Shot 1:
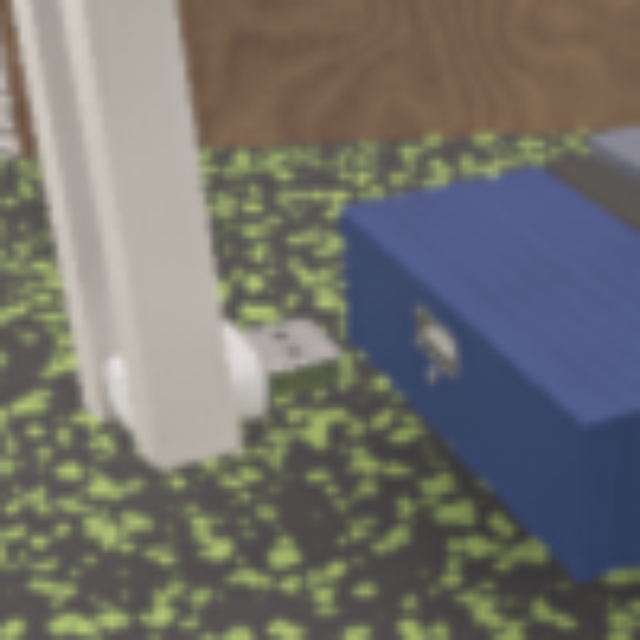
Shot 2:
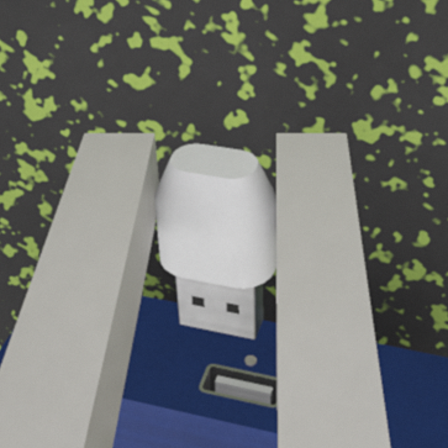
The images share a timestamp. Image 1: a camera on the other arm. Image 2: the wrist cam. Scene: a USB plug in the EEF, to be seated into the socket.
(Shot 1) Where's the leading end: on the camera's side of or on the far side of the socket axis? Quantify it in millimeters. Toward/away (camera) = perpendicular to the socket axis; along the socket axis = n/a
4.2 mm to the camera's side
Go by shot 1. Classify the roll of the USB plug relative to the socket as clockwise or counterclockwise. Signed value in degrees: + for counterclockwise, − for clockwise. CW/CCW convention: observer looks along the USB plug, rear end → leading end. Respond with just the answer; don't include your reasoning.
-2
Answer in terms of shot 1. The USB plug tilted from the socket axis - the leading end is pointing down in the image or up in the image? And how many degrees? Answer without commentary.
0°
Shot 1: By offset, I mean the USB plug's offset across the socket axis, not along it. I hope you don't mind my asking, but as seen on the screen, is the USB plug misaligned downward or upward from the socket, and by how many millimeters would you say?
Upward, 2.3 mm
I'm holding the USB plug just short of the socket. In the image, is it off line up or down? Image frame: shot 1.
up
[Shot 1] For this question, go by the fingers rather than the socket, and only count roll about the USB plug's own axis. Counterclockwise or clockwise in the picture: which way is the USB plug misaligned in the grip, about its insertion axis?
clockwise
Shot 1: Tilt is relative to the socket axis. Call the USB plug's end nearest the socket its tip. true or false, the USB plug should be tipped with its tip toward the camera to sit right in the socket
true
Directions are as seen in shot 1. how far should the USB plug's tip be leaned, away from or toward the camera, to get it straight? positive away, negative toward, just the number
-2°
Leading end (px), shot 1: (326, 349)
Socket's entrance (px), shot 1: (435, 340)
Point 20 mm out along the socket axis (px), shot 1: (305, 371)
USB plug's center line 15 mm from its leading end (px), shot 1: (223, 372)
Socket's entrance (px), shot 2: (242, 385)
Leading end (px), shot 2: (221, 321)
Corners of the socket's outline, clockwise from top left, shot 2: (210, 366), (282, 381), (275, 405), (201, 389)
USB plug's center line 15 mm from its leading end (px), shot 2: (217, 245)
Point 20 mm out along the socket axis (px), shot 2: (245, 295)
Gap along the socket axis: 17.6 mm
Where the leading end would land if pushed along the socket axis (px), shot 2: (220, 400)
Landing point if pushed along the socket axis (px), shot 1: (442, 322)
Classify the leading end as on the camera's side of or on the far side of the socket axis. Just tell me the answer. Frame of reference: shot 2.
Camera's side
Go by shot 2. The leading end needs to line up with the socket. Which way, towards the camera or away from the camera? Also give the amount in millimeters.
3.2 mm away
